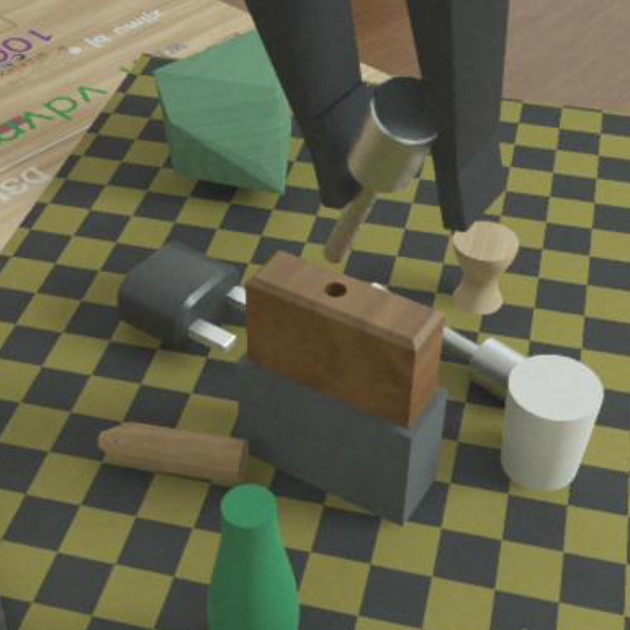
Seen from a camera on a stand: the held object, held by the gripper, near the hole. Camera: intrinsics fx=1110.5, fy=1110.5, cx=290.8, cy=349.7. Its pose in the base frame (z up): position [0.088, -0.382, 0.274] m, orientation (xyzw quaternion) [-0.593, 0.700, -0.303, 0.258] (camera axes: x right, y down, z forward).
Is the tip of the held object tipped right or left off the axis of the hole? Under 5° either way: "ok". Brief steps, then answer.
Tip at (333, 253)
50 mm back along its center line: (379, 165)
If it were straight, that would be at (338, 90)
The difference has a component of 42.4 px right
At about 4.24 px/mm, that's 42.4 / 4.24 = 10.0 mm
Its top leans asin(10.0 / 50) = 12° that way, so its tip points left
So: Left
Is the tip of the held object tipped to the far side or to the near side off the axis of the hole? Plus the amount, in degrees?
Far side, 27°
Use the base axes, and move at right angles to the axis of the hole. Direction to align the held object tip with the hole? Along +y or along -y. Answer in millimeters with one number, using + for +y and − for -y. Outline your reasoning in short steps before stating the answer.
Move right ≈ 0.8 mm, along [-0.21, -0.98, 0.00]
Move to the far side ≈ 0.9 mm, along [0.98, -0.21, 0.00]
y: 0.8 × -0.98 + 0.9 × -0.21 = -1.0 mm
So: -1.0
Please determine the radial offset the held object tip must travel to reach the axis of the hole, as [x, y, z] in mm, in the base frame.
[0.7, -1.0, 0.0]
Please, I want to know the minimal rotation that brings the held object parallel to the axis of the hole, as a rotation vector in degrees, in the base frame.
[-6, 29, 0]
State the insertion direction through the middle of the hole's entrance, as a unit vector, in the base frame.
[0.00, 0.00, -1.00]
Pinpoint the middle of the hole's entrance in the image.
(335, 289)
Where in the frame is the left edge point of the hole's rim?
(323, 289)
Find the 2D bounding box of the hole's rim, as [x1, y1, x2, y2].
[324, 282, 347, 297]
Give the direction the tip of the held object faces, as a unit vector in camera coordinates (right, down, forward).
[-0.18, 0.33, 0.93]
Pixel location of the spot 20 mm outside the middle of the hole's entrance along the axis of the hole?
(337, 232)
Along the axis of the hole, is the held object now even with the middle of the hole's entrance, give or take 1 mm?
No
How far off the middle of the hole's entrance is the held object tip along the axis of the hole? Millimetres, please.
13.6 mm
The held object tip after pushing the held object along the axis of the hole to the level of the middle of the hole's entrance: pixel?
(332, 291)
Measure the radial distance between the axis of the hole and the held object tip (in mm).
1.2 mm
